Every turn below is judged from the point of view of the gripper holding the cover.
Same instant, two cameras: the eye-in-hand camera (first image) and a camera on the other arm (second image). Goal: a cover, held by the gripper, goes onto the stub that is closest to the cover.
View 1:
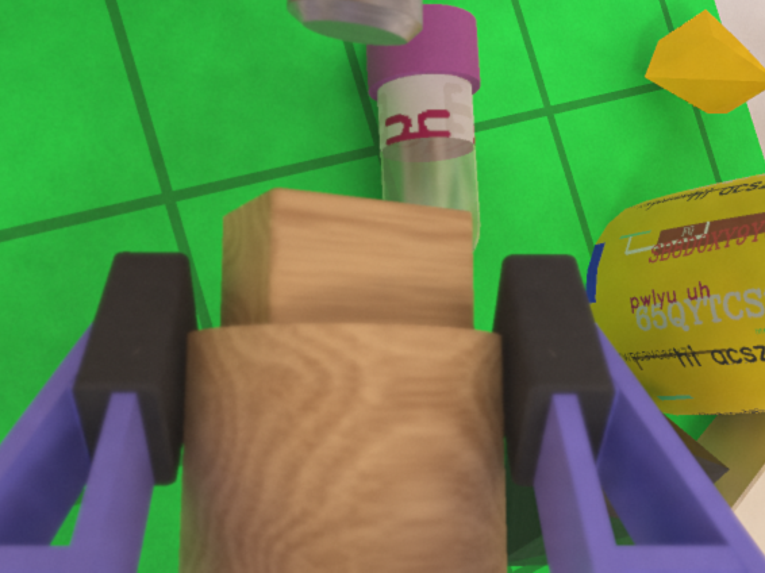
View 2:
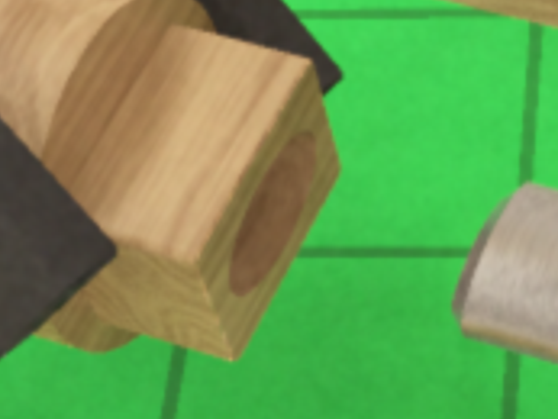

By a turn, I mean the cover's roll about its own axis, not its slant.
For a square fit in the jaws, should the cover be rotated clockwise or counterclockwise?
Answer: Counterclockwise
